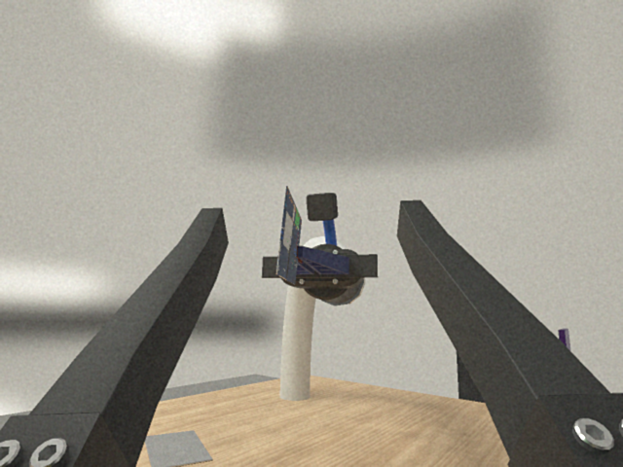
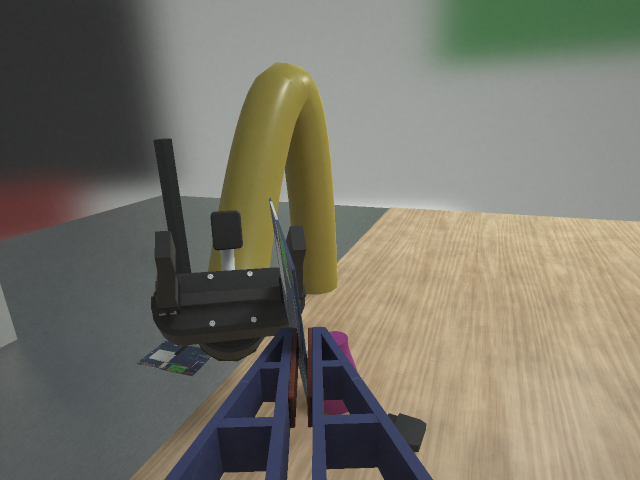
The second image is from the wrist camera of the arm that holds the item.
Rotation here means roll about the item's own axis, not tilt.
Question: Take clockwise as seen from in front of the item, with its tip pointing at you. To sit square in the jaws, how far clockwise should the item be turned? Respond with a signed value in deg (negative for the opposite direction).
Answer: -5
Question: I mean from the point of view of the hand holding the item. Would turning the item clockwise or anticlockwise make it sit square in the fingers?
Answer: clockwise
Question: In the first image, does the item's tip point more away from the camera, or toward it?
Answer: toward
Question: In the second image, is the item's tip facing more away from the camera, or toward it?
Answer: away
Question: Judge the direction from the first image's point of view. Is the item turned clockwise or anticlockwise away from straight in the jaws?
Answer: clockwise
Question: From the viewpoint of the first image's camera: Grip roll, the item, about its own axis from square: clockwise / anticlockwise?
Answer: clockwise
